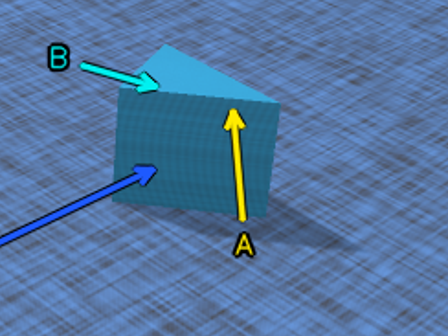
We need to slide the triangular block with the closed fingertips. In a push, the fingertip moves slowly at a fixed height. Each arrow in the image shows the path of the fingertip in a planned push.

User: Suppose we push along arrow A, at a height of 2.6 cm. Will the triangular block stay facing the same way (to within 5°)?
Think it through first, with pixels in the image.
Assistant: The push goes from (242, 218) to (233, 112).
In the image, it goes mostly up.
The center of mass is at (182, 135). Projected to the push's height, it's at (184, 113).
The push's line passes right of the center of mass.
Pushing up, right of the center of mass, turns it counterclockwise.
Answer: No
